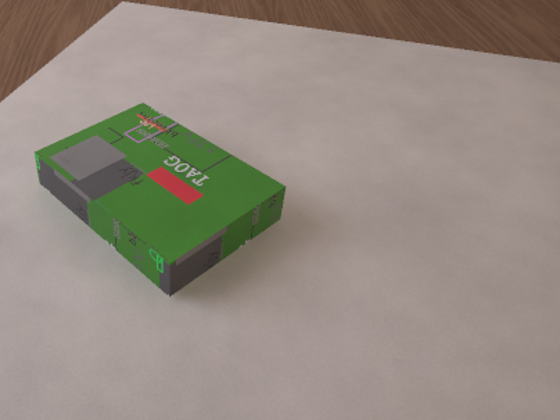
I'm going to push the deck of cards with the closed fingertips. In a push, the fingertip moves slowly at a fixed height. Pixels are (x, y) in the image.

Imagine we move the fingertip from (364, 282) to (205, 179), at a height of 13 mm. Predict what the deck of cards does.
It slides, and turns counterclockwise by about 10° (seen from above).
